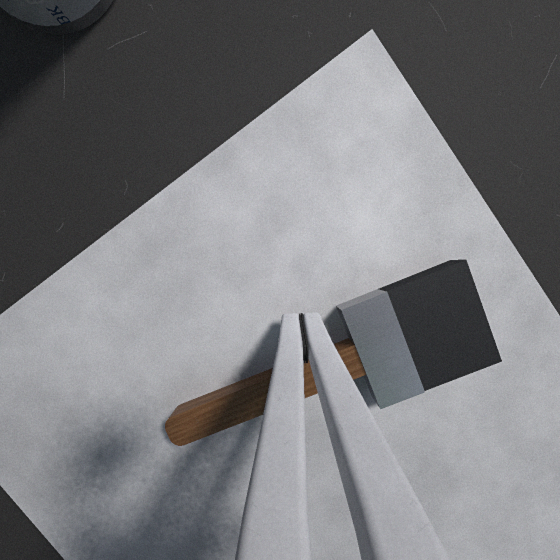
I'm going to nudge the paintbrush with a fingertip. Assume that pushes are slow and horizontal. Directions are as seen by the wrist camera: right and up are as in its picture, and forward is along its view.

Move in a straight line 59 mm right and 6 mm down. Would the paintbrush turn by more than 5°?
Yes.
